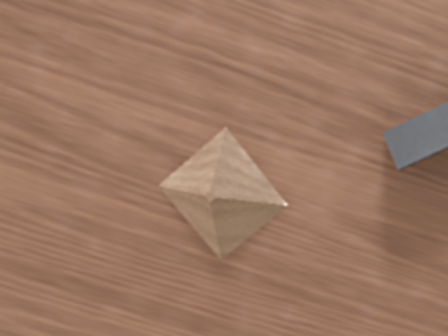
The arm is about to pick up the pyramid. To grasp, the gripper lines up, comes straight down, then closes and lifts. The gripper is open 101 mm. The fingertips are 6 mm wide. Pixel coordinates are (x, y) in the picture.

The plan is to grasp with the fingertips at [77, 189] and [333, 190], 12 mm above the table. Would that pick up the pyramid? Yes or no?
No
